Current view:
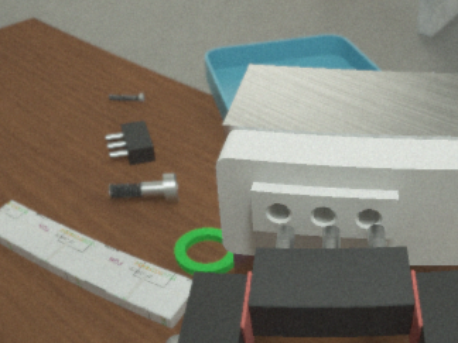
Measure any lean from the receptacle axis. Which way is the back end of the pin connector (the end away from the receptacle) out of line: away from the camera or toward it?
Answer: Away from the camera
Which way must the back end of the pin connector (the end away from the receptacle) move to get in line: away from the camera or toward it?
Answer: Toward it
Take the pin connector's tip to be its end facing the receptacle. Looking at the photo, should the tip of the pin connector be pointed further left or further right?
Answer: It should be pointed further right.
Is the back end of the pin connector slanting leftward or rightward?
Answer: It slants rightward.
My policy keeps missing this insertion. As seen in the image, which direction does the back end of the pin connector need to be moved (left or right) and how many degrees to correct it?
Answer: Left, 4 degrees
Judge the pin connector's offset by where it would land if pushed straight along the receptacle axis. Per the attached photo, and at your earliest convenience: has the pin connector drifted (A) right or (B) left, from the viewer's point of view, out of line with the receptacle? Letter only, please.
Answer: A
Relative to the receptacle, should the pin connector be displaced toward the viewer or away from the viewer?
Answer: Toward the viewer
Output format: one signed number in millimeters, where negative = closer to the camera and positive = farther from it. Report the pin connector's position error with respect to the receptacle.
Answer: 3.9
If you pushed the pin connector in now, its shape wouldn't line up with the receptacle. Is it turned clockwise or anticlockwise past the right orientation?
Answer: It's turned anticlockwise past it.
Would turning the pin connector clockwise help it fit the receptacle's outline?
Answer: Yes.
